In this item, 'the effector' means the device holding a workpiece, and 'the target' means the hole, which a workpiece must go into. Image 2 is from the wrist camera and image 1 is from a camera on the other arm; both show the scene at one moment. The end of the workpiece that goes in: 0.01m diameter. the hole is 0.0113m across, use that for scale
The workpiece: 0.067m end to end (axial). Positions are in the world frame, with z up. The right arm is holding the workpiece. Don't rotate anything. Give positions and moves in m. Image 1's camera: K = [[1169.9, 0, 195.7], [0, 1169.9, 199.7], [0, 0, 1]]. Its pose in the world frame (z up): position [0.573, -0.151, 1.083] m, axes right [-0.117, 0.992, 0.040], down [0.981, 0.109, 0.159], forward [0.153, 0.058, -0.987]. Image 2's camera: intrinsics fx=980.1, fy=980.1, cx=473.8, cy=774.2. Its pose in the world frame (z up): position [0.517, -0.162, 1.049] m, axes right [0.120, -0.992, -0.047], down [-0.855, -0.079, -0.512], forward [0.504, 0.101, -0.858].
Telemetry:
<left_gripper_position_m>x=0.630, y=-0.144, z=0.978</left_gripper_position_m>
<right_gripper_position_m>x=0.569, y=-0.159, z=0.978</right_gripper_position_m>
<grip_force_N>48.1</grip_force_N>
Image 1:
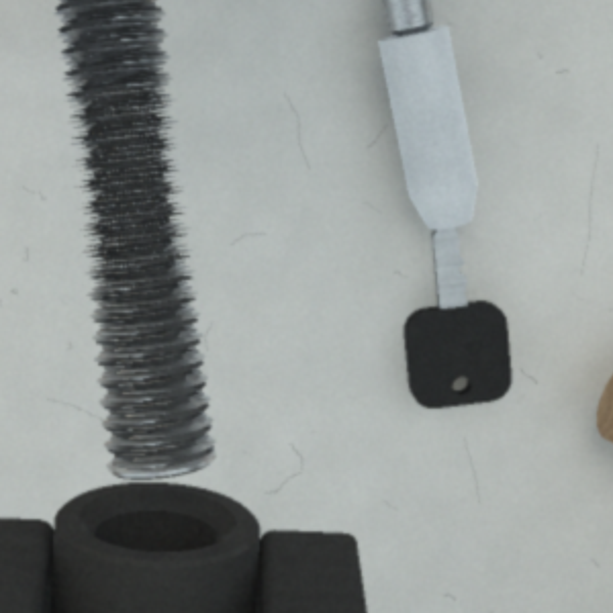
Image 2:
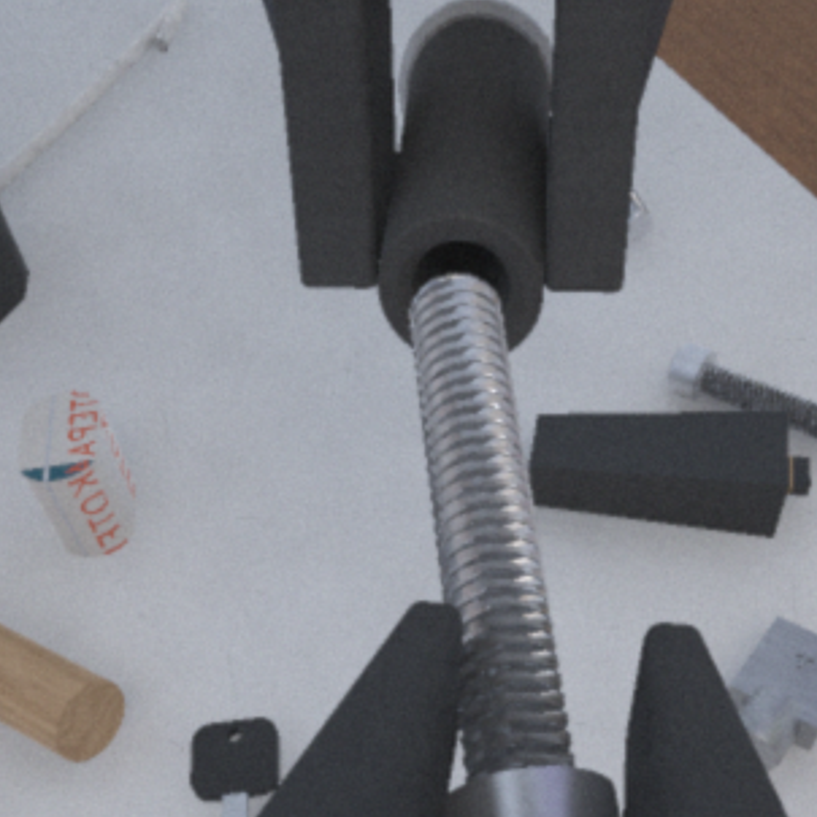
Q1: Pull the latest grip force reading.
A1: 48.1 N
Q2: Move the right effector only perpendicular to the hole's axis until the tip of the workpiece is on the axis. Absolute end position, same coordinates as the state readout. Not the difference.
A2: x=0.569, y=-0.159, z=0.975
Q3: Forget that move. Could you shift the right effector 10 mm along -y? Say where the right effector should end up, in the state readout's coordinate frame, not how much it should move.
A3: x=0.569, y=-0.169, z=0.978
